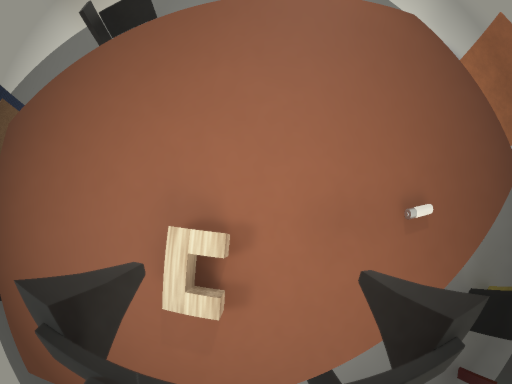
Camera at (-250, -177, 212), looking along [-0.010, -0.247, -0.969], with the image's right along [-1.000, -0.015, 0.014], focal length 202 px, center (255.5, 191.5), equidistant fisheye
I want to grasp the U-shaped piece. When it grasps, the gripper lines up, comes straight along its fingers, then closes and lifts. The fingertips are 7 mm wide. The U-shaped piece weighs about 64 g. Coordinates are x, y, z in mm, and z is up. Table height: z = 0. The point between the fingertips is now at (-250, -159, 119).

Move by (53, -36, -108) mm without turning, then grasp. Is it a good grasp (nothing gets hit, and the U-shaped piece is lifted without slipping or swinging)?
Yes

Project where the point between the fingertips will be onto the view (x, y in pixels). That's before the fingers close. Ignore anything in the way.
(200, 222)

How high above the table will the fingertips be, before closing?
11 mm
